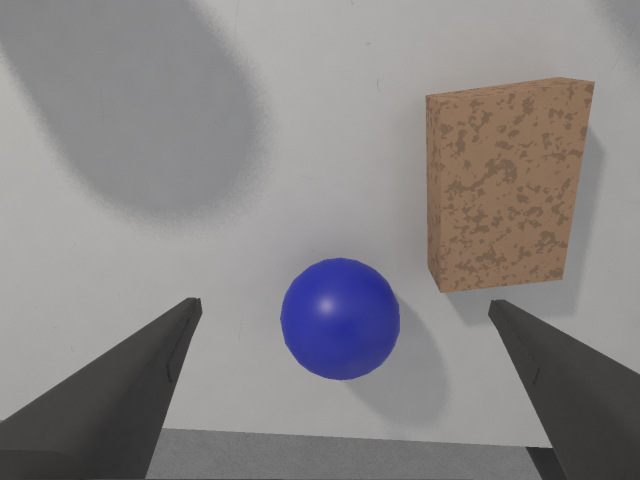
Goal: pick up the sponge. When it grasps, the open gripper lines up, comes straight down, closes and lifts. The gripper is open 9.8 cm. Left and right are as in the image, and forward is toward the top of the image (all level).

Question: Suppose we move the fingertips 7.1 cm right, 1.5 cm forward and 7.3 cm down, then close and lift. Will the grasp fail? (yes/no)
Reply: no
